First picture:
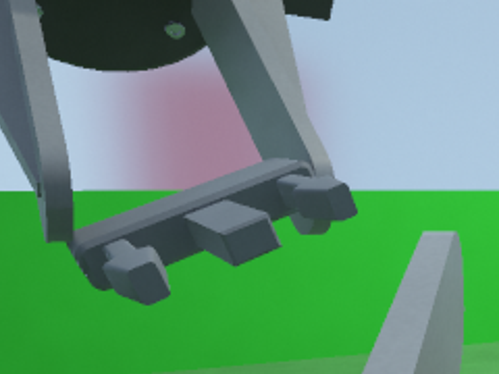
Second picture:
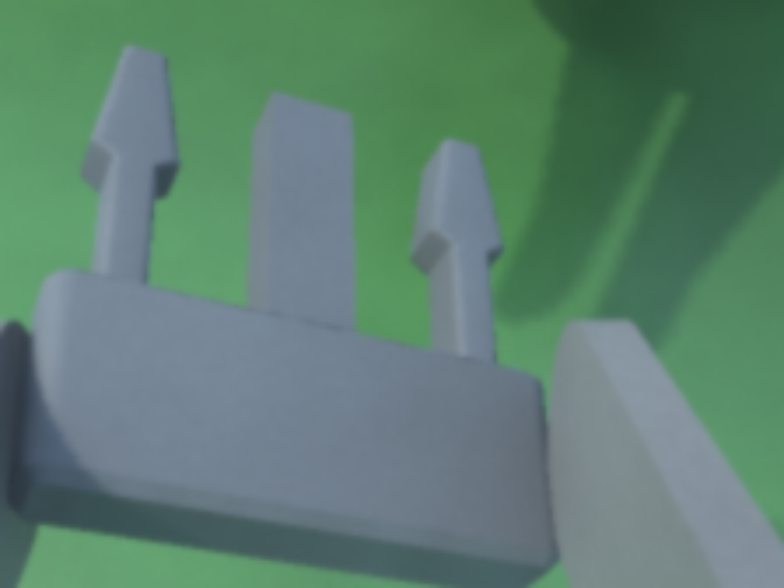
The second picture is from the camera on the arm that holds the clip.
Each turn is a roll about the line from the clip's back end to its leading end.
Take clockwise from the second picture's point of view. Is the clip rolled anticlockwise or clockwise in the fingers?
Clockwise

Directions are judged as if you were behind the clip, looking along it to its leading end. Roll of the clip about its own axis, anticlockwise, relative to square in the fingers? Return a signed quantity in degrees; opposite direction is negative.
-22

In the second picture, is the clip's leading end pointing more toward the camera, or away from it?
Away

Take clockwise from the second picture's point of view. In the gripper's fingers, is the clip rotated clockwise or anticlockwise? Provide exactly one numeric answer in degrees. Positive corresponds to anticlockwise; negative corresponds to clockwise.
-22
